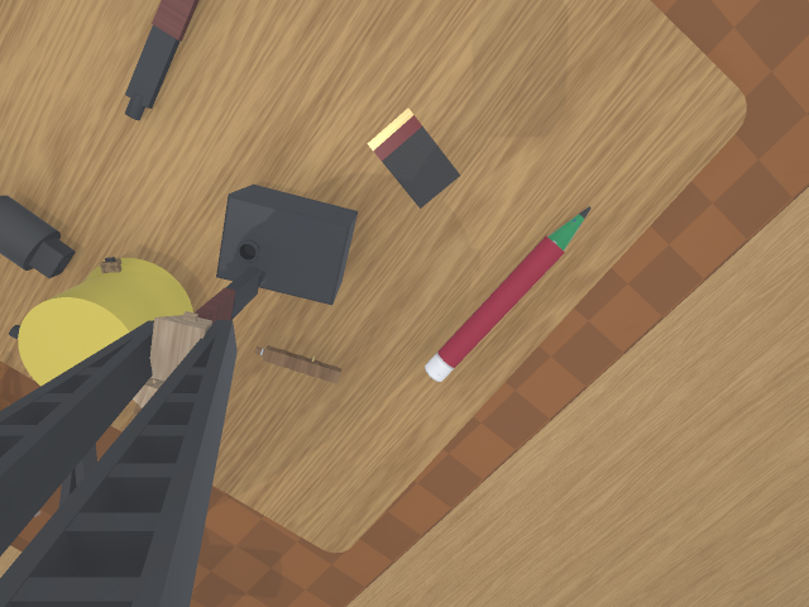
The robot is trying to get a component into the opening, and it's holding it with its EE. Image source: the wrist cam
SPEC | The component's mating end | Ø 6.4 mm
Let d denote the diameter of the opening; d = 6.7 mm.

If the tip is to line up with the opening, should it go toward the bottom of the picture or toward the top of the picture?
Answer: Up

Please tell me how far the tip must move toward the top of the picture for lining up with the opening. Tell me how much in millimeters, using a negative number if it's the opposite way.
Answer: +8.5
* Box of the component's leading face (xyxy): [251, 267, 267, 282]
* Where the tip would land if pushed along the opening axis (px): (262, 272)
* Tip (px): (259, 275)

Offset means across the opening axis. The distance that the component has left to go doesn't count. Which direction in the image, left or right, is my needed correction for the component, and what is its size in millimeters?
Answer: Left, 5.3 mm

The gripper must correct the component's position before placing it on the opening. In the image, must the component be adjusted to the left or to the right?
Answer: To the left
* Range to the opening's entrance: 22.2 cm
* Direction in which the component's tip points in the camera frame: [0.01, -0.31, 0.95]
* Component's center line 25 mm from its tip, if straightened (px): (240, 294)
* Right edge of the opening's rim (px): (255, 251)

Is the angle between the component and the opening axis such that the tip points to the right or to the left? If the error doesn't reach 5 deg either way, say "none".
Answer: none
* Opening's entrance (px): (247, 251)

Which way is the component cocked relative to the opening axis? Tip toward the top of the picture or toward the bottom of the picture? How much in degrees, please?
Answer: 1 deg down
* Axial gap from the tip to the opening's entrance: 4.9 mm
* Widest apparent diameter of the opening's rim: 17 px
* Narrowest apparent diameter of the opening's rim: 15 px
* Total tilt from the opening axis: 1 deg
